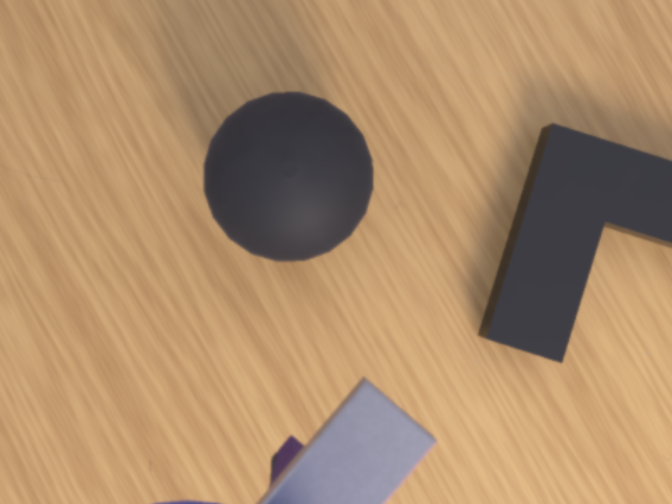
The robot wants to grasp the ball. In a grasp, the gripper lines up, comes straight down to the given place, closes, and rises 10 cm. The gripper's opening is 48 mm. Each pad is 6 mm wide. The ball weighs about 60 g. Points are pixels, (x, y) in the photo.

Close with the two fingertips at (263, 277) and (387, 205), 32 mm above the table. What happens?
It slips out as the fingers close.
